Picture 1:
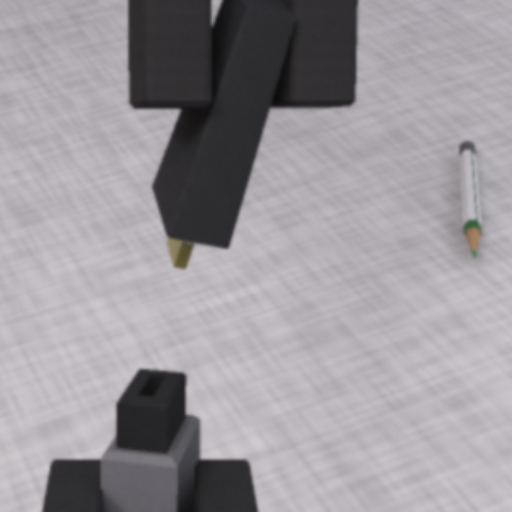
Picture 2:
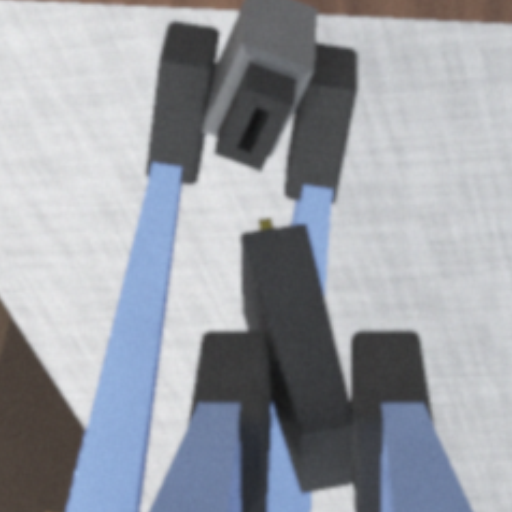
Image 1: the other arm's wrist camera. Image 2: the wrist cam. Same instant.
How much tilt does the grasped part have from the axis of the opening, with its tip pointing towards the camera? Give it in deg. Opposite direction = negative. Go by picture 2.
10.2

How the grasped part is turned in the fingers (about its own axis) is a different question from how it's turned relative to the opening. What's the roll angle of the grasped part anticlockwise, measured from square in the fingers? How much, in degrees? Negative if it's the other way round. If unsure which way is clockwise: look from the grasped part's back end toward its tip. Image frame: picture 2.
-1.1

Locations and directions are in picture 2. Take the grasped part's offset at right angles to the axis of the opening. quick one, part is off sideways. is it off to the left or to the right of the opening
to the right

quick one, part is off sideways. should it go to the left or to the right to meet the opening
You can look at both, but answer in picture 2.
to the left

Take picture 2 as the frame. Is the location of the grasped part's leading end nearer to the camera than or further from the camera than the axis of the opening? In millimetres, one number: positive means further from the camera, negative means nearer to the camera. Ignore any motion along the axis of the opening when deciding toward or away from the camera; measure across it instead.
3

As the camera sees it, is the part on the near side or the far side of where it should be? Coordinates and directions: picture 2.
the far side

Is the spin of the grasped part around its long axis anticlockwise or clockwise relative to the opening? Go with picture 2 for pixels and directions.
Anticlockwise

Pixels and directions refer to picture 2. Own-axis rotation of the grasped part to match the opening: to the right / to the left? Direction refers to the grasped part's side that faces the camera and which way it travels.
Right

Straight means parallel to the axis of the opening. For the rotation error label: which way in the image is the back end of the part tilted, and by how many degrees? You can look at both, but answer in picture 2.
Right, 16.0°

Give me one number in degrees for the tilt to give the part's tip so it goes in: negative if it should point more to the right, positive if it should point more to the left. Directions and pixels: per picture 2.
-16.0°

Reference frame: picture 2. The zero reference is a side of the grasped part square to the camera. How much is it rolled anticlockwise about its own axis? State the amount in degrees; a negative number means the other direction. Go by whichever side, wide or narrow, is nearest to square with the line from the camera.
-10.8
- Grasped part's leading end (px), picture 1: (175, 256)
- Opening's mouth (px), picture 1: (152, 385)
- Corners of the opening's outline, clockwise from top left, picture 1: (150, 374), (165, 376), (153, 396), (137, 395)
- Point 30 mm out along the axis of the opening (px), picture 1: (150, 127)
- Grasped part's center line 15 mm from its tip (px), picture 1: (217, 130)
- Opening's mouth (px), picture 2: (253, 130)
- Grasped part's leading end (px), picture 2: (264, 235)
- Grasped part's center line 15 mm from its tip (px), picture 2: (295, 344)
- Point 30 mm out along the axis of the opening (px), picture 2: (232, 286)
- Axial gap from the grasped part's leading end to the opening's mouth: 16 mm
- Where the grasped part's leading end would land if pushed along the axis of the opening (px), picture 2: (272, 155)
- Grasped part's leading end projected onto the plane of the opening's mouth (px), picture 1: (175, 395)
